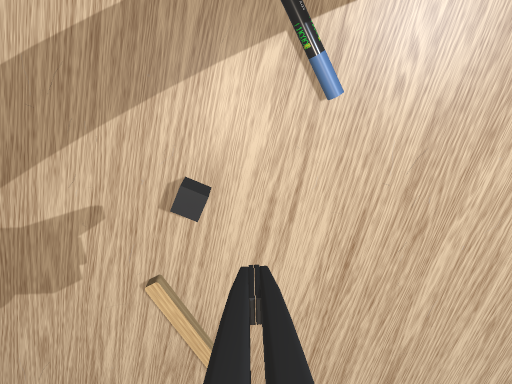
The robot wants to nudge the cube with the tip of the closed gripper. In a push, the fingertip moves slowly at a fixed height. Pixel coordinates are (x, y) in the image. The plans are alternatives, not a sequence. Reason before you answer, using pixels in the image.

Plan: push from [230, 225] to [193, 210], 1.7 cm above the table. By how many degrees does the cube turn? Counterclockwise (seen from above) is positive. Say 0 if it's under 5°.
Center of mass: [191, 198]
Looking along the push, its line passes 0.9 cm left of the center of mass.
Pushing on the left turns it clockwise.
Answer: -31

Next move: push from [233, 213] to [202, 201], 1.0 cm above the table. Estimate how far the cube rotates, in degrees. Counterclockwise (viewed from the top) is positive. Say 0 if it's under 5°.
Center of mass: [191, 198]
The line of the push goes through the center of mass.
That leaves almost no lever to turn it.
Answer: 0
